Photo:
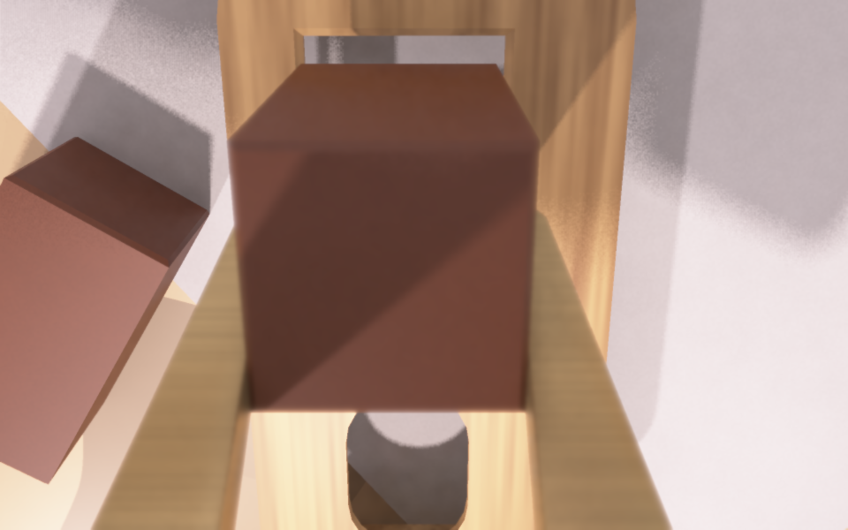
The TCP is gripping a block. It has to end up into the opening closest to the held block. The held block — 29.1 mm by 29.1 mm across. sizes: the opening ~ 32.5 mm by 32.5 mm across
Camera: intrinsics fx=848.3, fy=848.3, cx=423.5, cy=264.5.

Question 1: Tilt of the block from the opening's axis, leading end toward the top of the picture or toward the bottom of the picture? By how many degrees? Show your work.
Leading end at (399, 157)
50 mm back along its center line: (386, 278)
If it were straight, that would be at (386, 278)
The difference has a component of 0.0 px toward the top of the picture
At about 9.14 px/mm, that's 0.0 / 9.14 = 0.0 mm
Its tail end leans asin(0.0 / 50) = 0° that way
=> 0 degrees
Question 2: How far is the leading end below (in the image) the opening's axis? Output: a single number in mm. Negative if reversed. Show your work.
Leading end at (399, 157), opening at (404, 137)
Gap along the axis ≈ 9.0 mm
Pushed straight in, it lands at (401, 144)
Its miss has a component of 7.1 px toward the bottom of the picture
Scale that way ≈ 5.94 px/mm
Offset = 7.1 / 5.94 = 1.2 mm
=> +1.2
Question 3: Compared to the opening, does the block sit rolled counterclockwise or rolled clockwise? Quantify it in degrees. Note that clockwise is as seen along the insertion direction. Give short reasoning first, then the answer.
Across its leading end, its midline runs from (311, 157) to (487, 157)
Matched to the opening, that would run from (311, 157) to (487, 157)
So it's rolled about 0°
=> 0 degrees
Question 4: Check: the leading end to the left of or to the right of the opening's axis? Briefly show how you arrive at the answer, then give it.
Leading end at (399, 157), opening at (404, 137)
Gap along the axis ≈ 9.0 mm
Pushed straight in, it lands at (401, 144)
Its miss has a component of 3.9 px left
Scale that way ≈ 6.03 px/mm
Offset = 3.9 / 6.03 = 0.6 mm
=> Left
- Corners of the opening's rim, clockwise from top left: (301, 36), (506, 36), (499, 230), (311, 230)
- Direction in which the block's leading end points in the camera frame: [0.00, -0.36, 0.93]
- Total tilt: 0 degrees
